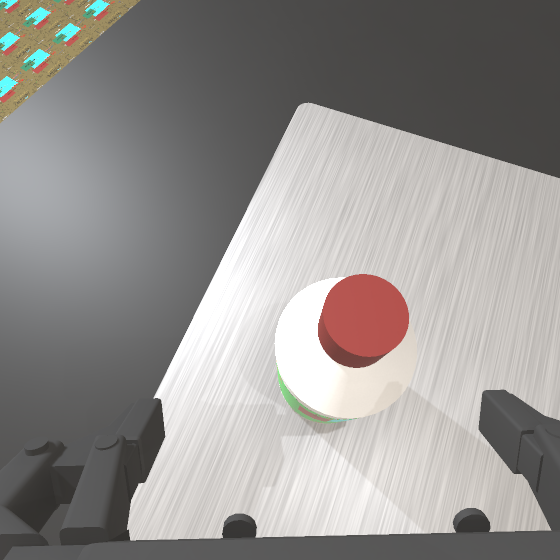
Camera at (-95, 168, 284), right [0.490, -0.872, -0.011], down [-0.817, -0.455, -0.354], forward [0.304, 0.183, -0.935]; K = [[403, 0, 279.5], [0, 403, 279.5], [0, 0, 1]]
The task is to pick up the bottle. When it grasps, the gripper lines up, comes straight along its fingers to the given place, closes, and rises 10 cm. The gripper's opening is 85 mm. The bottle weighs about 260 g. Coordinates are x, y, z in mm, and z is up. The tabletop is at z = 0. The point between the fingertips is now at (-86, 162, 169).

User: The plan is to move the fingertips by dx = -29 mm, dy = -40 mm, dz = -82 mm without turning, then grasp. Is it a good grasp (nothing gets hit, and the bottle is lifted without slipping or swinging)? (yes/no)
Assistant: no

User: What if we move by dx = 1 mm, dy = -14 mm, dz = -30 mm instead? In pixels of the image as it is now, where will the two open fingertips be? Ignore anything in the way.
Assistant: (223, 439) and (478, 433)
